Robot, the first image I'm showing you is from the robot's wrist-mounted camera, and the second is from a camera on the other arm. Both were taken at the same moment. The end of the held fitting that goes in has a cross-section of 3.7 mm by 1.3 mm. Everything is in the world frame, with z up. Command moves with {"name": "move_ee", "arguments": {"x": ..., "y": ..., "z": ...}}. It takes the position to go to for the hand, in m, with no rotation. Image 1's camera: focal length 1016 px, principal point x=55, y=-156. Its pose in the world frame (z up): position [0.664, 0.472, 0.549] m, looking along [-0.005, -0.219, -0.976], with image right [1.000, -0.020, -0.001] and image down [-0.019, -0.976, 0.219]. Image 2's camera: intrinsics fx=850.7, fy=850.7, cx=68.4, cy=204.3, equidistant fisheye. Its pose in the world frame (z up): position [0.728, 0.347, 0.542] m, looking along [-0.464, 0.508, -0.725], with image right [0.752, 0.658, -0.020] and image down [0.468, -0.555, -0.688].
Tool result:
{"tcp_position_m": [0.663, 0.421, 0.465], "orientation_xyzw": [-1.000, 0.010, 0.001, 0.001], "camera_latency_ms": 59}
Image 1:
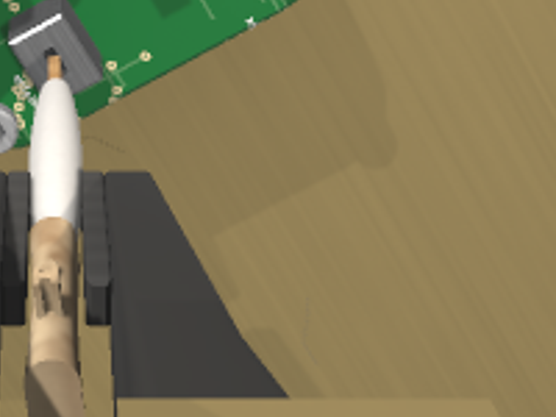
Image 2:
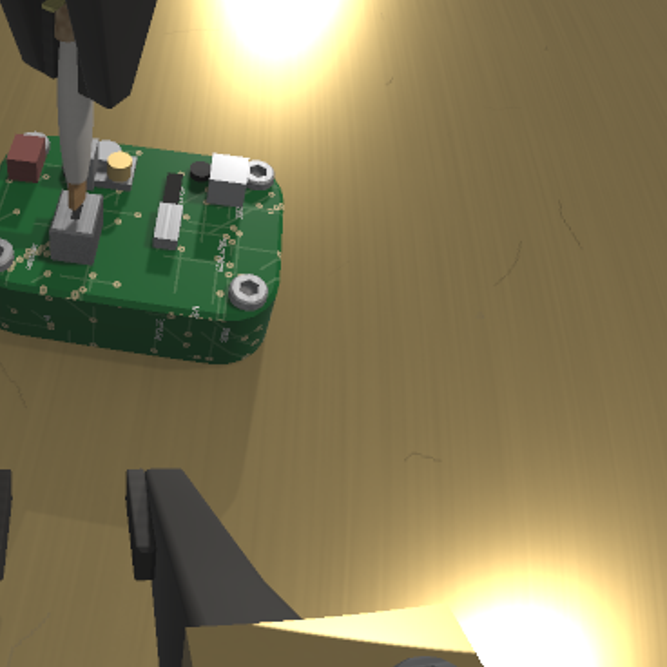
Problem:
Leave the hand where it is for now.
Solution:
{"name": "move_ee", "arguments": {"x": 0.663, "y": 0.421, "z": 0.465}}
